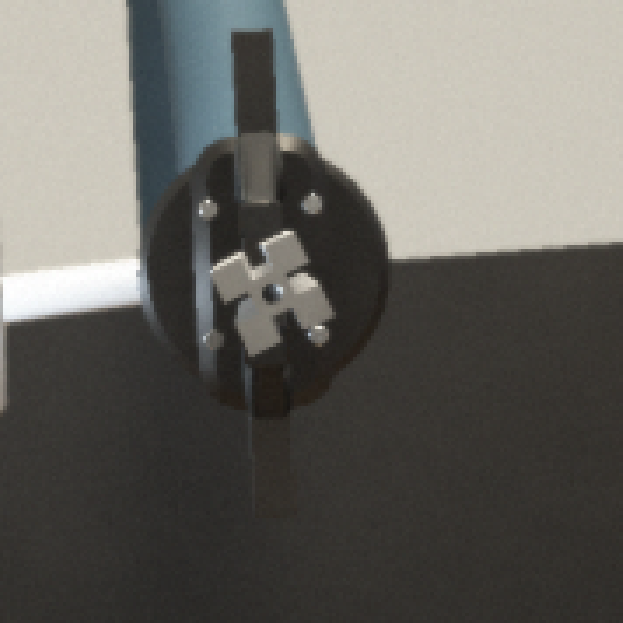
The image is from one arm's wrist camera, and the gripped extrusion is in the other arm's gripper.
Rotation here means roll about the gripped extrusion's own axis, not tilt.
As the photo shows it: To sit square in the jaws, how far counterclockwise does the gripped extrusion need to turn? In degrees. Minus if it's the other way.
-23
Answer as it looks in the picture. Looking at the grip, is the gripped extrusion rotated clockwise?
No
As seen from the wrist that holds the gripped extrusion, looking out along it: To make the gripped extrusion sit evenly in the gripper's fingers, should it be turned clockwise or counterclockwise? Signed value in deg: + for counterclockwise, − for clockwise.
23
